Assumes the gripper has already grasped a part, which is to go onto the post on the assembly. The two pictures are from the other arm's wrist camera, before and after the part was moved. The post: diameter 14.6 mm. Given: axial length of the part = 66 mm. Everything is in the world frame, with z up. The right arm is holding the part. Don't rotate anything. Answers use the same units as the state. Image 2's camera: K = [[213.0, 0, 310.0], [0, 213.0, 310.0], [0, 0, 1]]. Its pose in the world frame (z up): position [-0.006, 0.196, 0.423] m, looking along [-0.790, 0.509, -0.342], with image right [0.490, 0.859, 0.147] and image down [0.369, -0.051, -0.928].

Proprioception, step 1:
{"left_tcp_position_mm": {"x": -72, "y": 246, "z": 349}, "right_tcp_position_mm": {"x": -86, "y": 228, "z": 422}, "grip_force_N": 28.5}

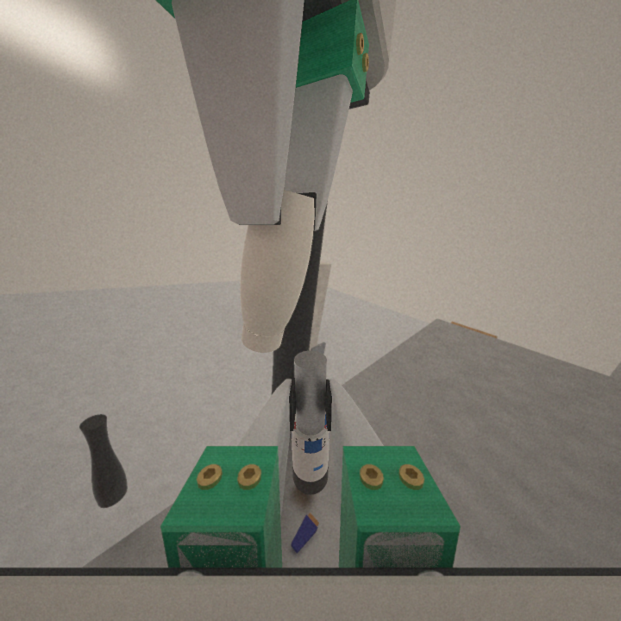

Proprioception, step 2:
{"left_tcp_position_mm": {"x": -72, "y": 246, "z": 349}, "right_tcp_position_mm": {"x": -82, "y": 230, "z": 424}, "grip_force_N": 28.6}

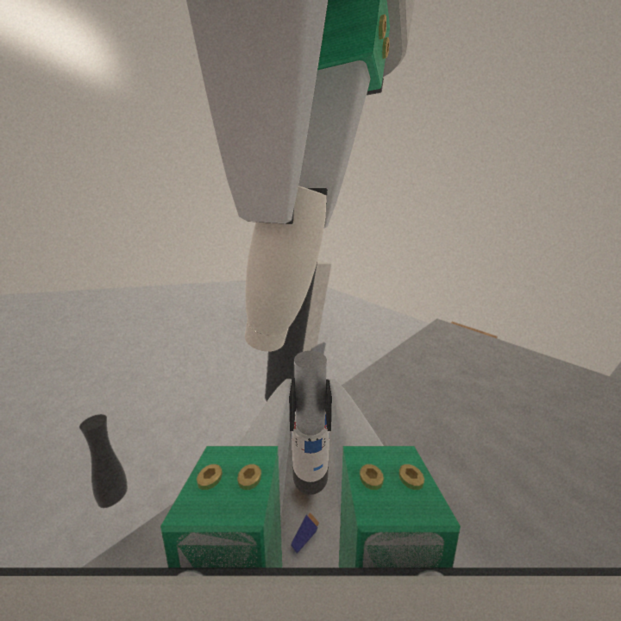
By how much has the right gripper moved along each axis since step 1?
{"x": 4, "y": 2, "z": 2}

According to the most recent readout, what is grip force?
28.6 N

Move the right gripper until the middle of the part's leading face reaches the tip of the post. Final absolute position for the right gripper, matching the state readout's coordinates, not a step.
{"x": -62, "y": 244, "z": 422}
